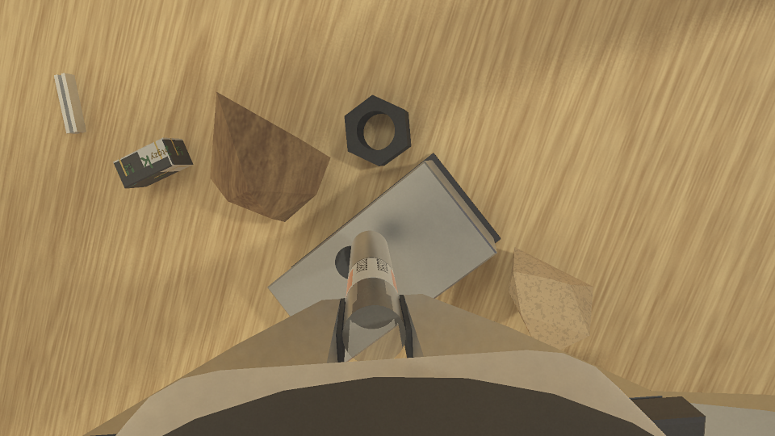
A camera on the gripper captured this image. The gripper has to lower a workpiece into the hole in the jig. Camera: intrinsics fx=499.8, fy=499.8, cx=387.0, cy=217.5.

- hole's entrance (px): (351, 262)
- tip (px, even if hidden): (369, 248)
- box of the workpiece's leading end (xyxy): [353, 232, 385, 263]
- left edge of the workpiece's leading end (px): (353, 248)
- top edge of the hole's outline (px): (351, 245)
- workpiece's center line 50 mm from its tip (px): (371, 284)
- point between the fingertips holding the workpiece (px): (372, 311)
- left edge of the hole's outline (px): (335, 262)
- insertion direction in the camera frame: [0.17, -0.12, 0.98]
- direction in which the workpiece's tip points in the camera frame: [-0.05, -0.17, 0.98]
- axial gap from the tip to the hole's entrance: 25.3 mm
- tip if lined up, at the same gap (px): (337, 275)
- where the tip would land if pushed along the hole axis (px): (380, 238)
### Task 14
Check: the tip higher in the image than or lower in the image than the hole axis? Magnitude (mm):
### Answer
higher, 12.0 mm
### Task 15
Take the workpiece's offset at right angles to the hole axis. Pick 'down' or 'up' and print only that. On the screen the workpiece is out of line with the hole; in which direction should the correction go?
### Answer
down
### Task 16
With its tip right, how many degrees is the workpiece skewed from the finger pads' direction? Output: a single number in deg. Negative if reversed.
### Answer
0.0
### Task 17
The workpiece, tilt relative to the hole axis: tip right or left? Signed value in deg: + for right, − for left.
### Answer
-12.3
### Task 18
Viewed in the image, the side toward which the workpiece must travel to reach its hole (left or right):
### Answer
Left
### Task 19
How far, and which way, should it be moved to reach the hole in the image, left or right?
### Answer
13.9 mm left
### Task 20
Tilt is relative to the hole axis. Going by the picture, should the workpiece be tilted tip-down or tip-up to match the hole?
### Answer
tip-down
